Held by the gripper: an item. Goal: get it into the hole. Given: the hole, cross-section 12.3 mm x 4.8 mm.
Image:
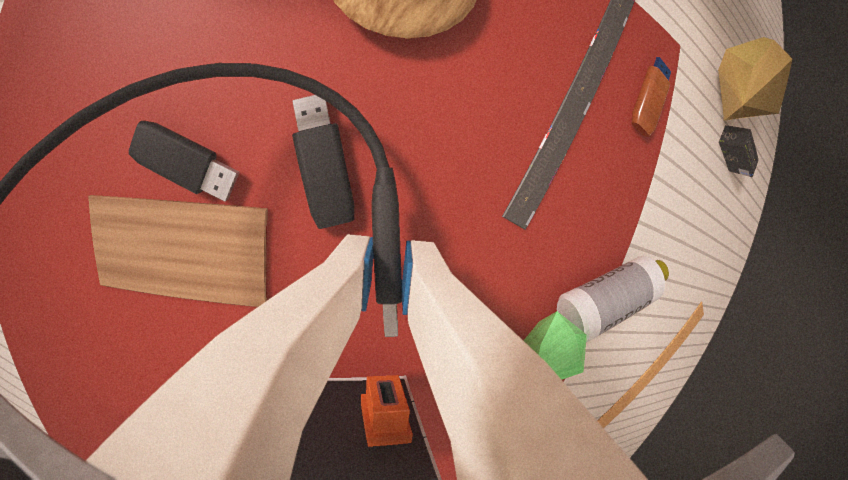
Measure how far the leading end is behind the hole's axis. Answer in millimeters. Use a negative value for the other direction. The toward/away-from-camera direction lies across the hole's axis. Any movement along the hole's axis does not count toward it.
0.6
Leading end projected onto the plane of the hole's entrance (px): (386, 391)
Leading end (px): (391, 330)
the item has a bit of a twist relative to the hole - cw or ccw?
cw
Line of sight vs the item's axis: 69°
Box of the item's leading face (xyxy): [384, 324, 398, 337]
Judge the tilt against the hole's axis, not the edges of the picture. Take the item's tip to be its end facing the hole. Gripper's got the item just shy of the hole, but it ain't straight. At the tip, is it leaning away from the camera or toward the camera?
Toward
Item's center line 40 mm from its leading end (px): (386, 214)
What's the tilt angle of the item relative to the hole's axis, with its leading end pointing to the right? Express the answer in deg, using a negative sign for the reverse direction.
8
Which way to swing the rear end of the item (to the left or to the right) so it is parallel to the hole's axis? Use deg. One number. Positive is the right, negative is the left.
8
